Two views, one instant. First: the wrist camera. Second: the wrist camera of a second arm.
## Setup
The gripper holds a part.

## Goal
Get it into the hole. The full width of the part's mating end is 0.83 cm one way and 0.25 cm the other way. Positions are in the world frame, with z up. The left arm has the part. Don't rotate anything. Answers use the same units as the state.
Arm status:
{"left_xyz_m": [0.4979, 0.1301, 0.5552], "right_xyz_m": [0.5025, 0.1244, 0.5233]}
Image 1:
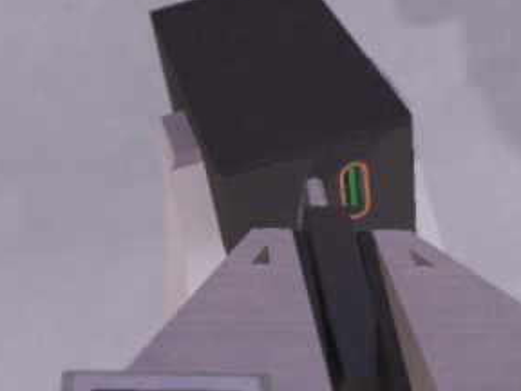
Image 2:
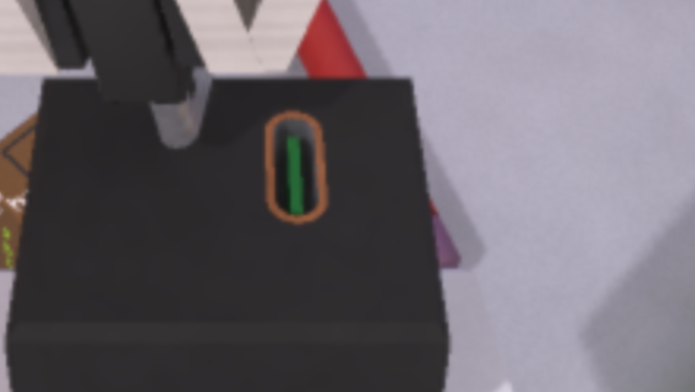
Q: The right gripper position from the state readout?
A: [0.5025, 0.1244, 0.5233]
